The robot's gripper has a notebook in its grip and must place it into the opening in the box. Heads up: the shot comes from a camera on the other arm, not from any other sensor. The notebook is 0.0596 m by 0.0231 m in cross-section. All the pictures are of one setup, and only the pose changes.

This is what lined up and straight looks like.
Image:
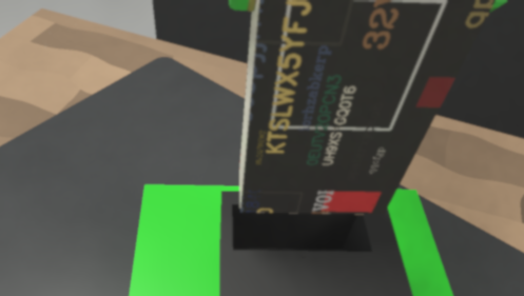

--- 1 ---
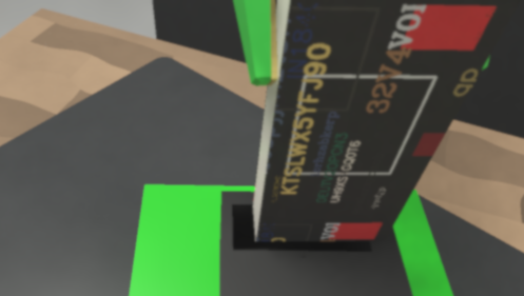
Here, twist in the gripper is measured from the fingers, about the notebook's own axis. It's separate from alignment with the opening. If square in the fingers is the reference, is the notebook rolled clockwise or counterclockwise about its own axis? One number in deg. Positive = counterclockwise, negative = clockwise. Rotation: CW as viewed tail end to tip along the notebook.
-5.6
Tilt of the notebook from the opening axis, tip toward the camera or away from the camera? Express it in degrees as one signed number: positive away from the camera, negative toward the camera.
0.5
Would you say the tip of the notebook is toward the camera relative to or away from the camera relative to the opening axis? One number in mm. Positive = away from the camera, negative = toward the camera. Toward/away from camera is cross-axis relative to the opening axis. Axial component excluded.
5.0

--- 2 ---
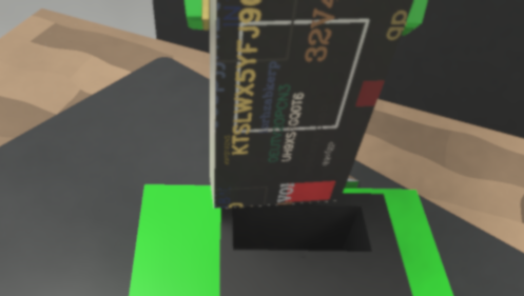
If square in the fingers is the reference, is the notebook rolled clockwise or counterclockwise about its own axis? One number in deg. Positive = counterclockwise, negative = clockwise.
5.9
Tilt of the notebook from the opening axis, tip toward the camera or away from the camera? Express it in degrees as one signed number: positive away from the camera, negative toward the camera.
-0.3
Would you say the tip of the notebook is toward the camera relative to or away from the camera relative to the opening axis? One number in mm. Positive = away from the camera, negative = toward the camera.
14.2

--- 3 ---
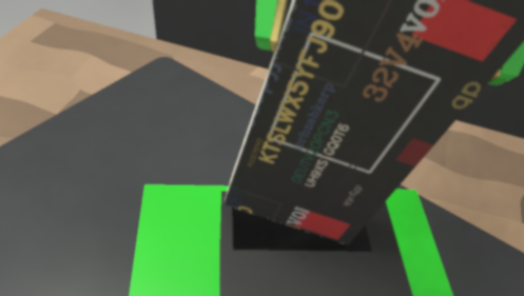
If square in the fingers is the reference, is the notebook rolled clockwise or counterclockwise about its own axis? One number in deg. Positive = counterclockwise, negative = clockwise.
0.0
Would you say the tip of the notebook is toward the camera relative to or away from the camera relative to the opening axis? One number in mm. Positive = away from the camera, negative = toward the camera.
3.9

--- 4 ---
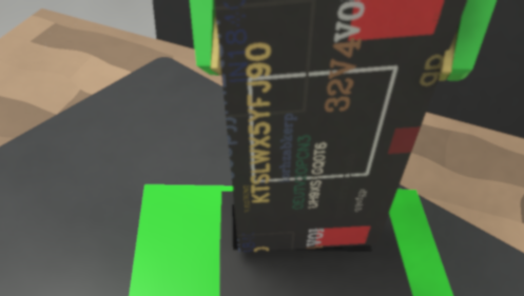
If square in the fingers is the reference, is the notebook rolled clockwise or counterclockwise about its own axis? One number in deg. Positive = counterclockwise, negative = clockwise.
17.9
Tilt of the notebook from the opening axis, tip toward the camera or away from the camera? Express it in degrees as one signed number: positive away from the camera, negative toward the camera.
2.3
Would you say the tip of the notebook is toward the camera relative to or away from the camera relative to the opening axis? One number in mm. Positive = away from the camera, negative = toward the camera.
-6.7

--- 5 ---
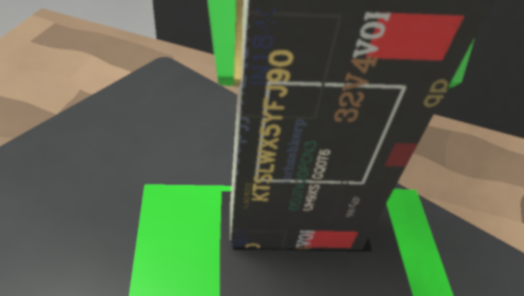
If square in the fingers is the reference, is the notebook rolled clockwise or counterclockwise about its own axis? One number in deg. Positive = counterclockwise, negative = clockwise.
-0.6
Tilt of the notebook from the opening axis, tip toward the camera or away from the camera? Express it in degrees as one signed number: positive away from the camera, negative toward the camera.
1.0
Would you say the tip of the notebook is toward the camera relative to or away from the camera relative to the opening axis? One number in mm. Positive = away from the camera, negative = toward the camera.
-3.3

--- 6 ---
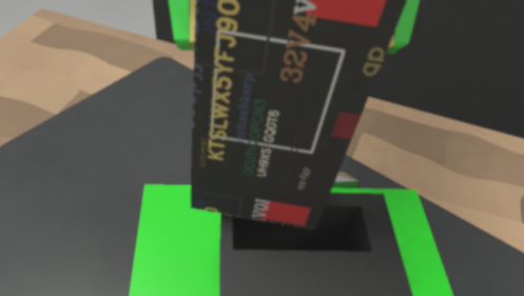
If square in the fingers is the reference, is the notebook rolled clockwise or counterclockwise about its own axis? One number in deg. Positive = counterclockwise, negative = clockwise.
-8.8
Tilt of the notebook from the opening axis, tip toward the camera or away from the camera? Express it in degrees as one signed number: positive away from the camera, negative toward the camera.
-2.5
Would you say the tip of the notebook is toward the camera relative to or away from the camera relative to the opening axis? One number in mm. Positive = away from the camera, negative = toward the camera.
8.0

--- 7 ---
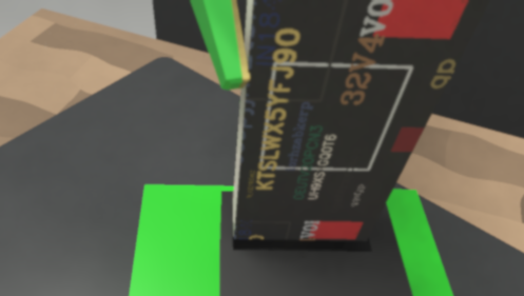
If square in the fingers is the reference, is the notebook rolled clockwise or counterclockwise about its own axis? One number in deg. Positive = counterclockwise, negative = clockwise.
-13.8
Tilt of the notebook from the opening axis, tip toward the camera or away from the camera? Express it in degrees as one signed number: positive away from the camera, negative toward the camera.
-0.1
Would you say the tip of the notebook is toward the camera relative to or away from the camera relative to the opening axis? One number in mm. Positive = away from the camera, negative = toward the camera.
-1.2
